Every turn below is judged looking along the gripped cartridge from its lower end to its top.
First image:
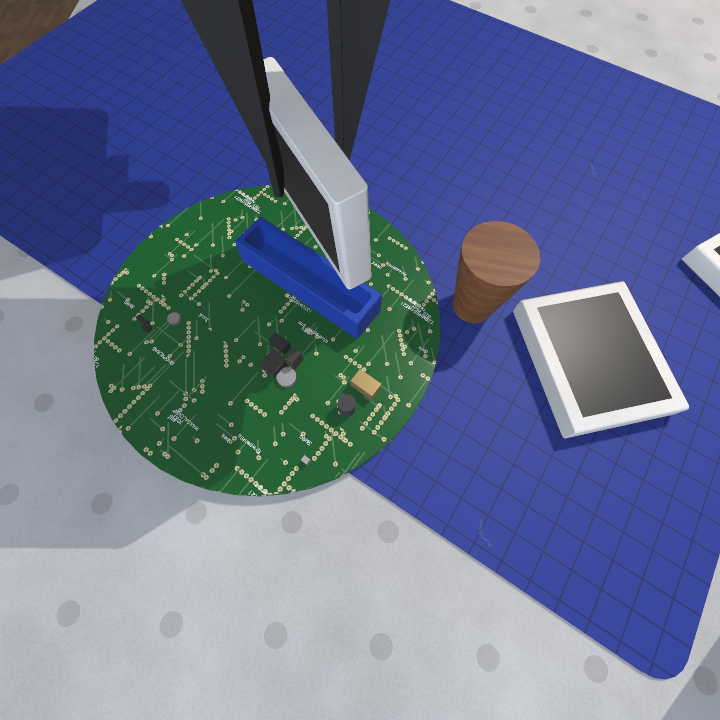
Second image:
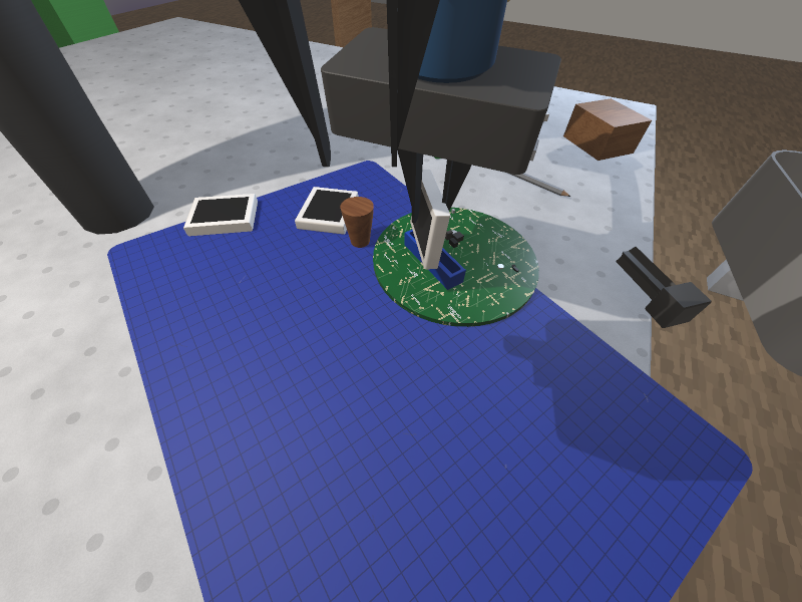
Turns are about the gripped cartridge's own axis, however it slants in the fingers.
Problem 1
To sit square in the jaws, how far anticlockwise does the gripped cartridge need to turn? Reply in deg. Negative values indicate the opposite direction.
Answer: 30
